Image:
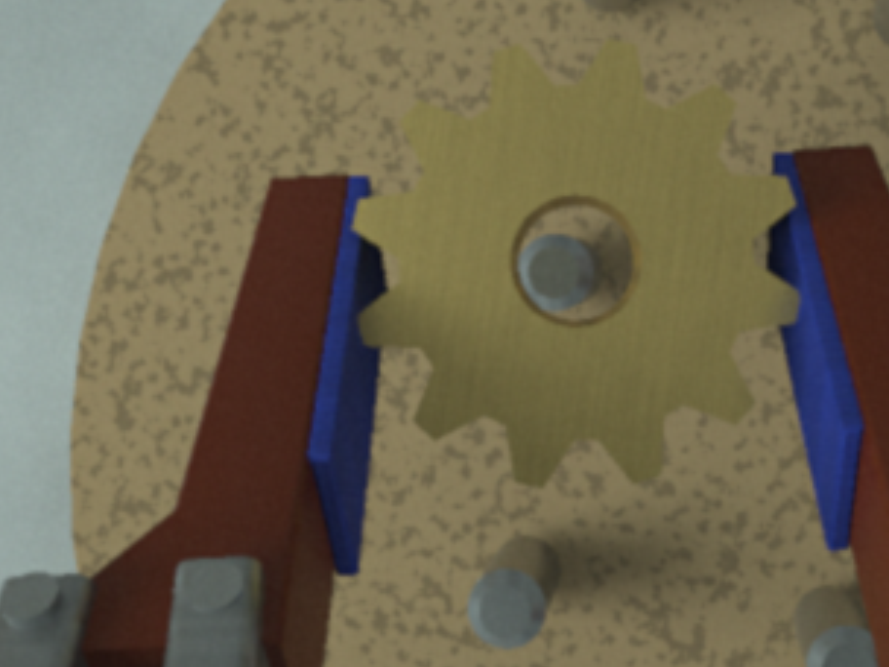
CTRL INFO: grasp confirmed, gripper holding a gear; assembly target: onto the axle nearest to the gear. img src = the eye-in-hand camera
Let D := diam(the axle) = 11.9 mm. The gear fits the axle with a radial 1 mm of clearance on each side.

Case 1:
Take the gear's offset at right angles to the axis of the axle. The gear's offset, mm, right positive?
6.6 mm

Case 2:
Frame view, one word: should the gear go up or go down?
down

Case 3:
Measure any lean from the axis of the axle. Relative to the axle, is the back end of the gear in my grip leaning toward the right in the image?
Yes

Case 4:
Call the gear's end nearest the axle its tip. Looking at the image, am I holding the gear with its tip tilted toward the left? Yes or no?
Yes

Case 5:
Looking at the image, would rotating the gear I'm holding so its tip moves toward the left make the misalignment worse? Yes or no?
Yes
